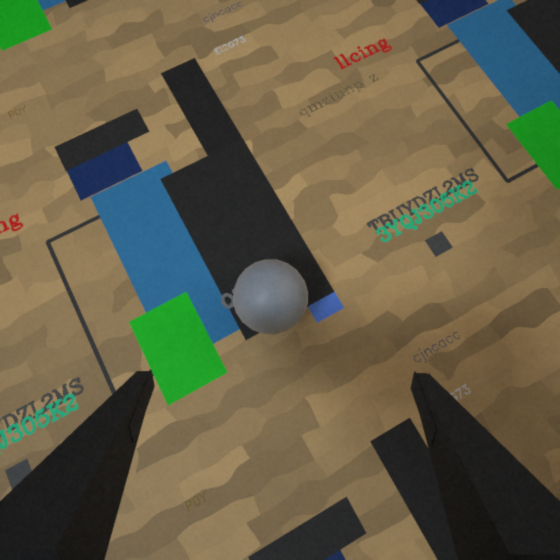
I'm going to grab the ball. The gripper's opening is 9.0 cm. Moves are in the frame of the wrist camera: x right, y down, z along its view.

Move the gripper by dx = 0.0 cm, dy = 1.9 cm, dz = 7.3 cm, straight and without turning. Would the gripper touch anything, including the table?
No.
